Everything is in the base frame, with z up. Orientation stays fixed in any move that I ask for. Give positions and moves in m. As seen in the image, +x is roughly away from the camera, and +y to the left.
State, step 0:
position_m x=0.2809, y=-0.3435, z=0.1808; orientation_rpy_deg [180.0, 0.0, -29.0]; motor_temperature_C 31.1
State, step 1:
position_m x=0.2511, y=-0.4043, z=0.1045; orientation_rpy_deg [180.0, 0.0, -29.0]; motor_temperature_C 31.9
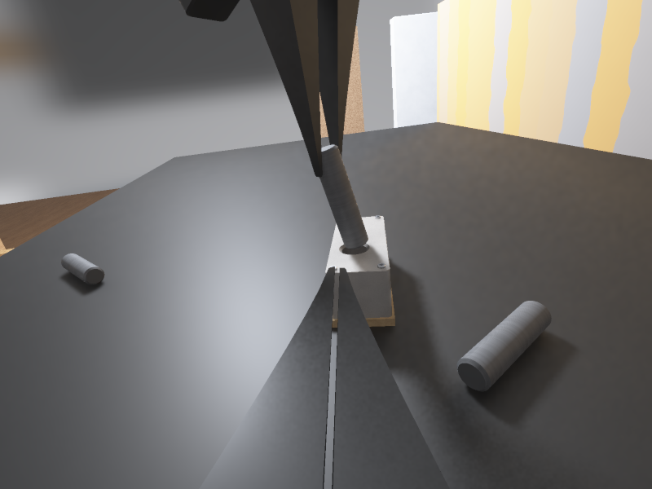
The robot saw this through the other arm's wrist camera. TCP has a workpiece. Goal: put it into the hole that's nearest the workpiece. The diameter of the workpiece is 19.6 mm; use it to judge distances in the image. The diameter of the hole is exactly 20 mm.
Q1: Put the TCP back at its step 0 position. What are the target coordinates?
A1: x=0.2809, y=-0.3435, z=0.1808
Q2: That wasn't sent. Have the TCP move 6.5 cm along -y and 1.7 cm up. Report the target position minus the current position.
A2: x=0.0000, y=-0.0650, z=0.0170
